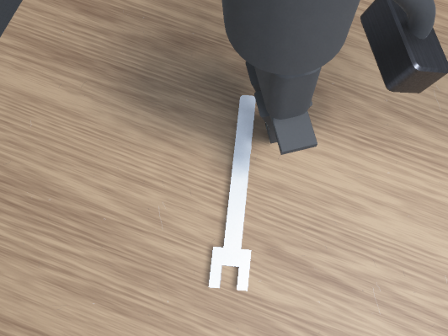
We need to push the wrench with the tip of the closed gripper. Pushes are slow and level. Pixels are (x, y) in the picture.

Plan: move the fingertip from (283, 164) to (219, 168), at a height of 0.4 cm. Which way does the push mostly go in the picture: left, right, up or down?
left

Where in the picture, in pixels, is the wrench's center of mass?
(237, 196)

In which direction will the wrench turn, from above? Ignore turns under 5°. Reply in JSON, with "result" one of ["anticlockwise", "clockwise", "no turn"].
{"result": "anticlockwise"}
